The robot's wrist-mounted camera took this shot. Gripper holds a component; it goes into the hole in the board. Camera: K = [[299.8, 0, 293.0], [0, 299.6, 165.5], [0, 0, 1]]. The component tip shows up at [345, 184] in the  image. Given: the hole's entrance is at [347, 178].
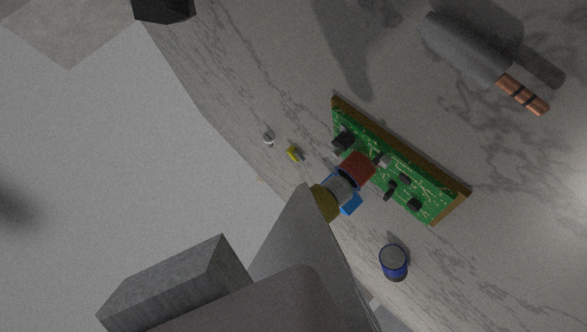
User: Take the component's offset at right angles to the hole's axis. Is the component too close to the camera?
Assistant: Yes.
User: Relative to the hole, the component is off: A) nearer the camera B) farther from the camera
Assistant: A
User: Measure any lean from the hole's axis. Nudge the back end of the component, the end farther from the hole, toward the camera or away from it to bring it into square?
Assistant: Away from it
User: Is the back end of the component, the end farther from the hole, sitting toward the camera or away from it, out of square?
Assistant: Toward the camera
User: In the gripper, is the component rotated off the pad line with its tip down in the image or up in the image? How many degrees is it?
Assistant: 3 degrees up
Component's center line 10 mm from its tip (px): [332, 195]
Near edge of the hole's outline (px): [349, 176]
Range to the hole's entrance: 18.7 cm
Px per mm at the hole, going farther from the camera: 0.4
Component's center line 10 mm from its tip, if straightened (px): [332, 197]
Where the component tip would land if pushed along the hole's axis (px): [355, 173]
